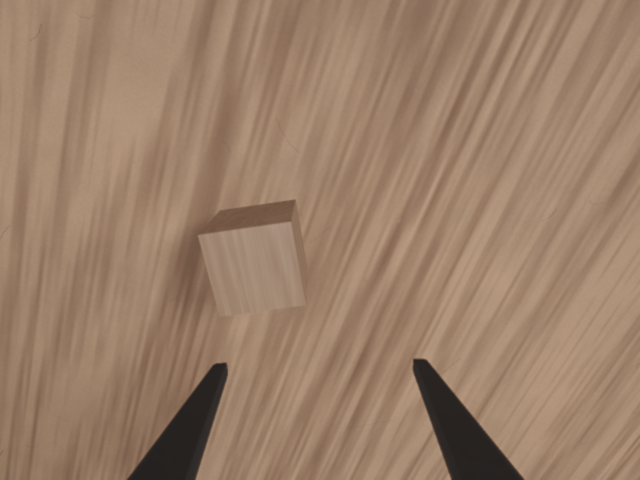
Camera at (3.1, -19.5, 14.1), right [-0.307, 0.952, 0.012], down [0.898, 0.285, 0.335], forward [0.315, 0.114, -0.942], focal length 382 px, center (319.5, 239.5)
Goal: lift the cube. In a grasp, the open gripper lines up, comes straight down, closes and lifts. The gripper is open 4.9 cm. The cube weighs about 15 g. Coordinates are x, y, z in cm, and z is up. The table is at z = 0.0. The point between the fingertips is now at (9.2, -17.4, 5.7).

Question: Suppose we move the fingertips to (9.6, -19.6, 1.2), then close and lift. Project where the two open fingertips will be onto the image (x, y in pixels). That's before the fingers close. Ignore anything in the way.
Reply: (194, 282) and (326, 280)

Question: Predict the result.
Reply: It's held firmly, and lifts cleanly.
